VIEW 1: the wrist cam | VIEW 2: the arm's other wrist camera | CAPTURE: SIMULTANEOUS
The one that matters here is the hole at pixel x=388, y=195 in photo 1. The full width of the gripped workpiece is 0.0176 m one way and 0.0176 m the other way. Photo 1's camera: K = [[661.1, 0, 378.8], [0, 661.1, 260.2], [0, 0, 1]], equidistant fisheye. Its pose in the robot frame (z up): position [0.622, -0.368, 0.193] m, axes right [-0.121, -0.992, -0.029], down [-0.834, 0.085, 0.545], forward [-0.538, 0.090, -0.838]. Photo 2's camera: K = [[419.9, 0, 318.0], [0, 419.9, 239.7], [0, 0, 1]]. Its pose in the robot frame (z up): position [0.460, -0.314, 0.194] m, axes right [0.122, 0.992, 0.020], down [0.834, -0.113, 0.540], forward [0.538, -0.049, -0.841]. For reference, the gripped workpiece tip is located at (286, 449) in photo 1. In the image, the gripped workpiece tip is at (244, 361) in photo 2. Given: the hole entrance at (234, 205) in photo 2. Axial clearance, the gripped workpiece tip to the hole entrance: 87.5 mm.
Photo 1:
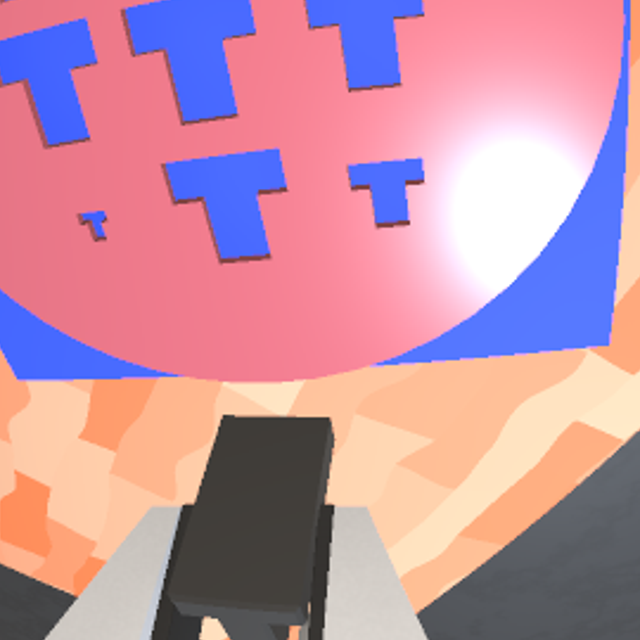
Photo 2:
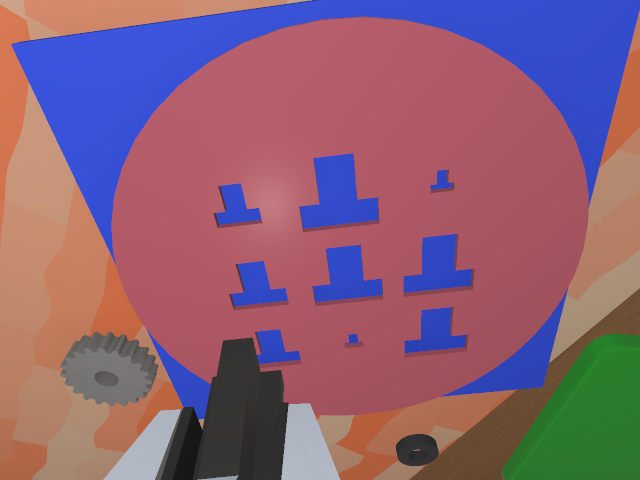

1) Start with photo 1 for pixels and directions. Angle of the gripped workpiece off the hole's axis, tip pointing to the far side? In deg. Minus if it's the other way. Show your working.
If it were straight, the gripped workpiece would be seen about 50° from end-on
It's seen about 51° from end-on
Its rear end leans 51 - 50 = 1° to the far side, so its tip points to the near side
Answer: -1
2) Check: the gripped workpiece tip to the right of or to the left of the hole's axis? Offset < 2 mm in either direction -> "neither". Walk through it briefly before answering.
Tip at (286, 449), hole at (388, 195)
Gap along the axis ≈ 87.5 mm
Pushed straight in, it lands at (331, 201)
Its miss has a component of 55.9 px left
Scale that way ≈ 3.69 px/mm
Offset = 55.9 / 3.69 = 15.1 mm
Answer: Left
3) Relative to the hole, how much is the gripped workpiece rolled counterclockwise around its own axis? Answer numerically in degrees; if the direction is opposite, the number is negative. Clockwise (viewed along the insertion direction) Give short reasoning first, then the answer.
Across its tip, its midline runs from (239, 448) to (333, 450)
Matched to the hole, that would run from (240, 449) to (333, 449)
So it's rolled about 2° clockwise
Answer: -2
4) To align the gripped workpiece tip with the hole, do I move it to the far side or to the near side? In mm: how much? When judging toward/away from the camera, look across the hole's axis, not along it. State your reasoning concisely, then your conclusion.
Photo 1: tip at (286, 449), hole at (388, 195)
Photo 2: tip at (244, 361), hole at (234, 205)
Let g be the gap along the axis, d the offset away from photo 1's camera, and s the offset to the right in photo 1
s ≈ -15.2 mm
In photo 1 it looks 42.3 mm out along the axis: 0.46 g + 0.88 d + 0.08 s = 42.3
In photo 2 it looks 36.7 mm out along the axis: 0.49 g - 0.84 d + 0.22 s = 36.7
Solving: g = 87.8 mm, d = 3.6 mm
Answer: 3.6 mm to the near side
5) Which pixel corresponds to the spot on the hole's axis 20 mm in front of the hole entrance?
(387, 232)
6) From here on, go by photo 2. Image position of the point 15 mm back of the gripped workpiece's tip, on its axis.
(238, 414)
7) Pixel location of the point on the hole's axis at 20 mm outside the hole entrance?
(227, 230)
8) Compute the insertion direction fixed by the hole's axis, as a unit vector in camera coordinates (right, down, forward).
[-0.02, -0.54, 0.84]
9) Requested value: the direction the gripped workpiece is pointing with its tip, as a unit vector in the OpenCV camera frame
[-0.06, -0.54, 0.84]
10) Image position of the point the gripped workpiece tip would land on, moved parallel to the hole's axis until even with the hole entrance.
(270, 201)
